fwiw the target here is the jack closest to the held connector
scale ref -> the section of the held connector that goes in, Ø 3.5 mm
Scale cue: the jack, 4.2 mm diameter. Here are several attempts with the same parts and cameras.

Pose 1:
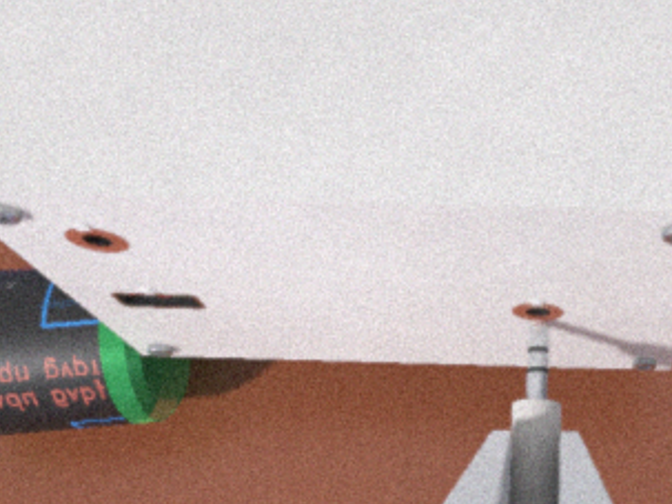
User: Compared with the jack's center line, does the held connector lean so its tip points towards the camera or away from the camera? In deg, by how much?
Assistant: 0°
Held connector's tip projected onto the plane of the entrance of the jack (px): [539, 319]

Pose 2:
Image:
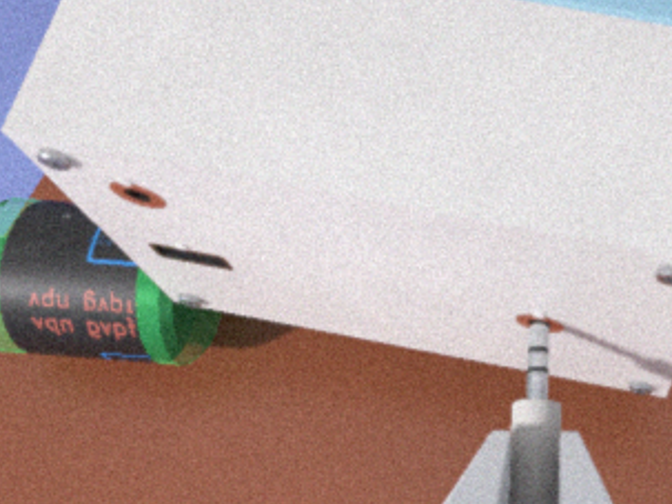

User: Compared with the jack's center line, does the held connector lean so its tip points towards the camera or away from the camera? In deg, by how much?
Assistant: 2° away
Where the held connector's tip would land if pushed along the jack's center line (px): [540, 317]

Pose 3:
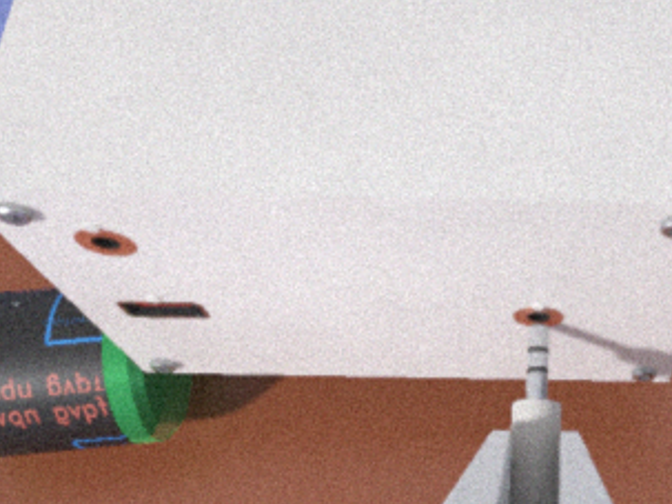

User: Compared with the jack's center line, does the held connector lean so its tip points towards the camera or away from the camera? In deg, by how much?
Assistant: 3° towards
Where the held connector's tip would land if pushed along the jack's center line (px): [539, 320]

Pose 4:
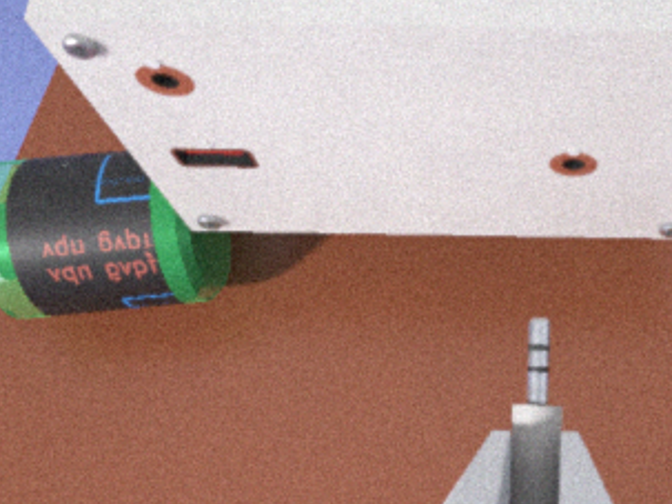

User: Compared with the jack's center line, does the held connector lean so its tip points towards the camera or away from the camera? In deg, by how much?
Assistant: 16° towards
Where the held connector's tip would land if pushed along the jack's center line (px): [544, 157]
